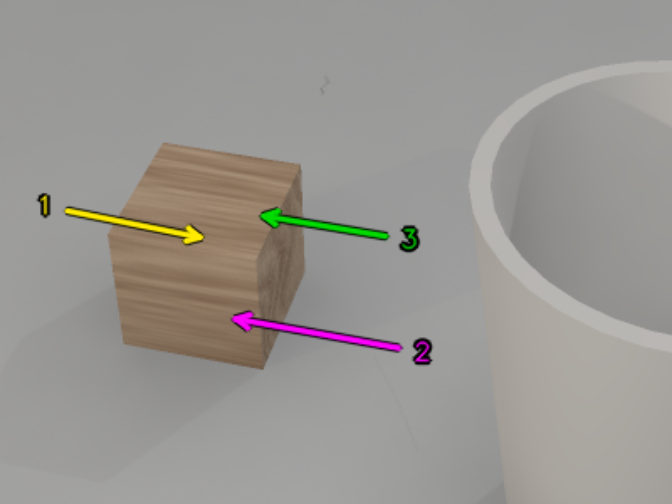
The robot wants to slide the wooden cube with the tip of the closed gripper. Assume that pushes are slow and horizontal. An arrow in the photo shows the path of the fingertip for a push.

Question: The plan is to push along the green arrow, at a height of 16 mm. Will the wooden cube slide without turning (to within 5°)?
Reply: No
